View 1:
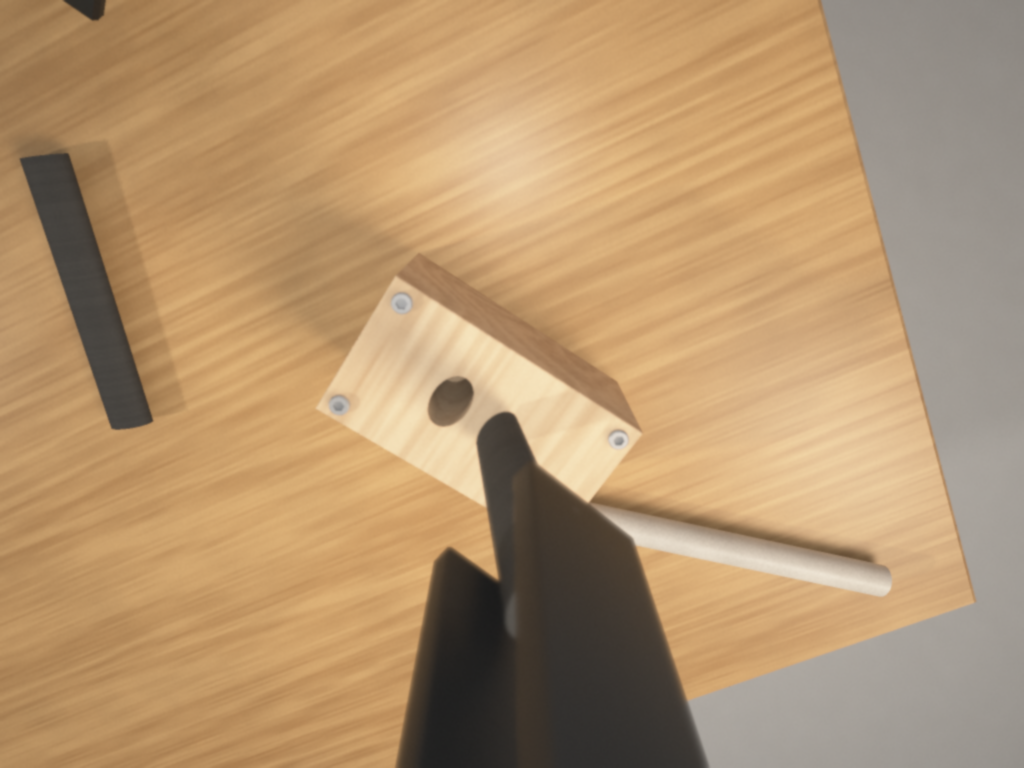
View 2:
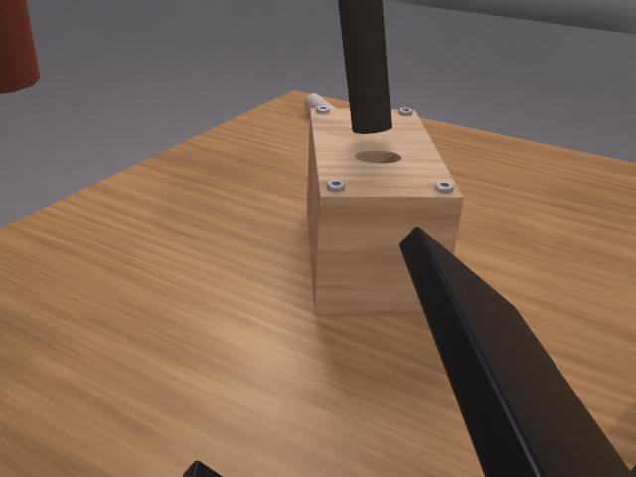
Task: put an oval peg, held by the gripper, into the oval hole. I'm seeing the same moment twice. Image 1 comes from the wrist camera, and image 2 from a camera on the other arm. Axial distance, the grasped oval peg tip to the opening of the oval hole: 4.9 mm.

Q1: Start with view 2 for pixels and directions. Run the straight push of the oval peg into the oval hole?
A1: Not yet. Swing the oval peg's tail end 10° right, pivoting on its tip. Turn it 7° counterclockwise, as seen from its tail end. Shift the oval peg 3.4 mm right and 15.8 mm towards the camera. Then slide it straight in.
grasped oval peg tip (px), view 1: (497, 433)
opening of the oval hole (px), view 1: (450, 401)
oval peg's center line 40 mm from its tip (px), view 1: (510, 477)
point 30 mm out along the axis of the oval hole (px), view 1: (440, 442)
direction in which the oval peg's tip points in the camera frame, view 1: [-0.10, -0.19, 0.98]
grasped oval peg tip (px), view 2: (371, 129)
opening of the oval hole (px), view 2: (378, 156)
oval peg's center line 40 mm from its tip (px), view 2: (362, 24)
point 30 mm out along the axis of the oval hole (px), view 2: (385, 77)
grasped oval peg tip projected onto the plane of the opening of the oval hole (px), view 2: (370, 140)
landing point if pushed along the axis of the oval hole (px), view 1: (497, 427)
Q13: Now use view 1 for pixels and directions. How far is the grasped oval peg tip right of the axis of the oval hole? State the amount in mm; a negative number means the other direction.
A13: +15.0
